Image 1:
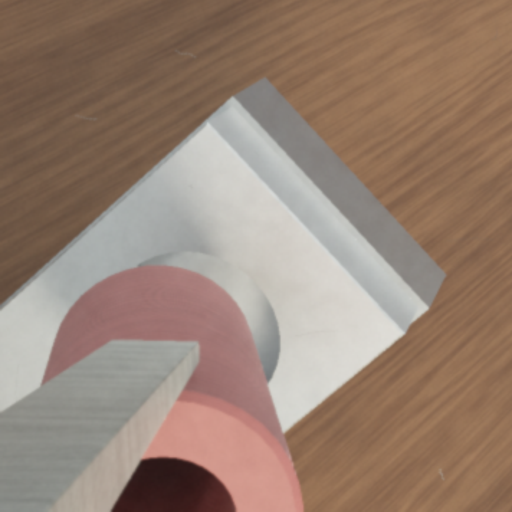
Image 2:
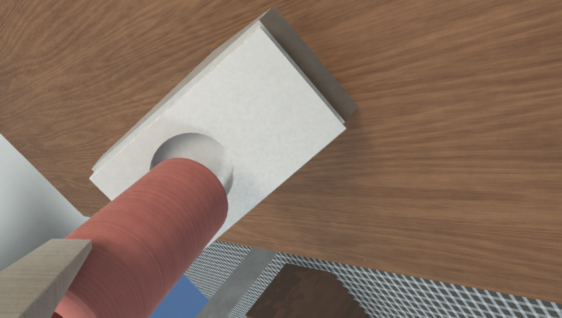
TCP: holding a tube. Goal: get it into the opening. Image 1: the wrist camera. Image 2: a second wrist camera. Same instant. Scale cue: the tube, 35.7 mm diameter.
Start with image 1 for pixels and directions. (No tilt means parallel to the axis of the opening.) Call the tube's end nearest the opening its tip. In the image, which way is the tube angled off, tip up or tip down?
Tip down
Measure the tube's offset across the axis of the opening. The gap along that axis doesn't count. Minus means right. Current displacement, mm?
-1.3 mm
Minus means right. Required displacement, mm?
1.3 mm
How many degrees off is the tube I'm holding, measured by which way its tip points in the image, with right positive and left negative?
-21.8°
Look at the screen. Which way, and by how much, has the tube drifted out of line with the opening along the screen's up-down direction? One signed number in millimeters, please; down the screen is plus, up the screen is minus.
-4.2 mm
